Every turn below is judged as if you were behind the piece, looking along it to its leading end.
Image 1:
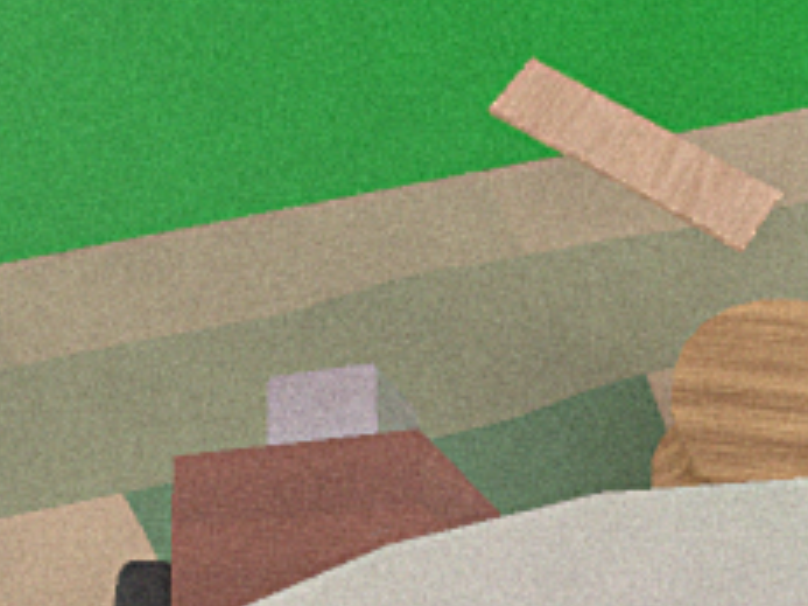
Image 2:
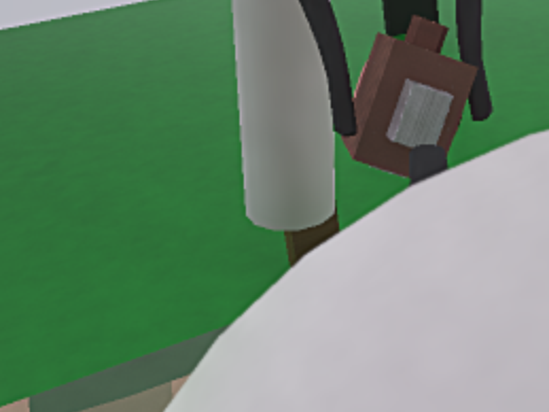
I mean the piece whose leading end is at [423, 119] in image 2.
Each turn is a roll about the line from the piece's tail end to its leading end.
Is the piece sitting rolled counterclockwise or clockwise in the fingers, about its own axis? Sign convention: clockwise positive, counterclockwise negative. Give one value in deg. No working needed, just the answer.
-25

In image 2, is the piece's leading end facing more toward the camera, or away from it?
Toward
